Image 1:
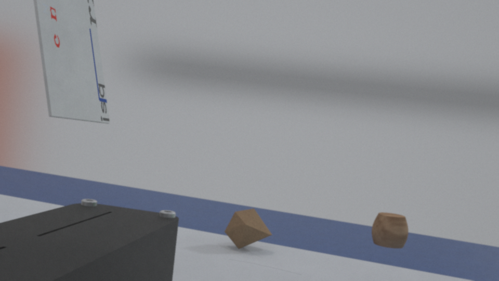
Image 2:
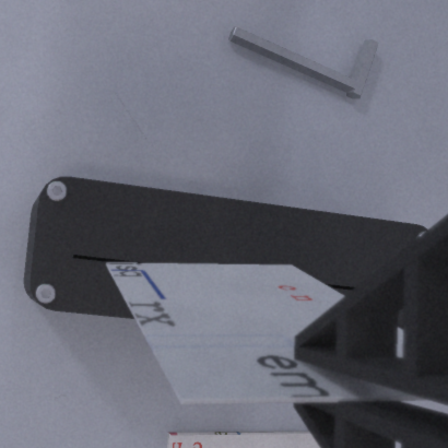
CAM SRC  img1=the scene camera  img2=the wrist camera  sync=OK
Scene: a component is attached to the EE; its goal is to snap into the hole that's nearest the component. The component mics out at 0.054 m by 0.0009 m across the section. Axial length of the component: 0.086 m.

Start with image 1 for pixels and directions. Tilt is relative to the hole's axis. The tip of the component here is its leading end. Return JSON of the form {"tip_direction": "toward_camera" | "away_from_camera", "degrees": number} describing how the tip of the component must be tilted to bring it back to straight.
{"tip_direction": "away_from_camera", "degrees": 7}
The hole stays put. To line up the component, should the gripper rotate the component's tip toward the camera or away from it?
Rotate the tip 7° away from the camera.
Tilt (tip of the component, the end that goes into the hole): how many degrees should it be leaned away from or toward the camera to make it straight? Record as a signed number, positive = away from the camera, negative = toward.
7°
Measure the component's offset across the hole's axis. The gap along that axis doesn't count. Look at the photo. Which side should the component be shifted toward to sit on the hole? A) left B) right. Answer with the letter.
B
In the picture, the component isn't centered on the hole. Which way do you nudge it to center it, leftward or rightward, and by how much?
Rightward, 1.9 mm
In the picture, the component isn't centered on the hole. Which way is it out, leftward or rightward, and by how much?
Leftward, 1.9 mm
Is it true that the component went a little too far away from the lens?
No
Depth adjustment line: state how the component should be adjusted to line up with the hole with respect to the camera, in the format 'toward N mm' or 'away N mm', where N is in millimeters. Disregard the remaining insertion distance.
away 4.6 mm
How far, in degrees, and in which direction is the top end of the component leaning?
13° to the left
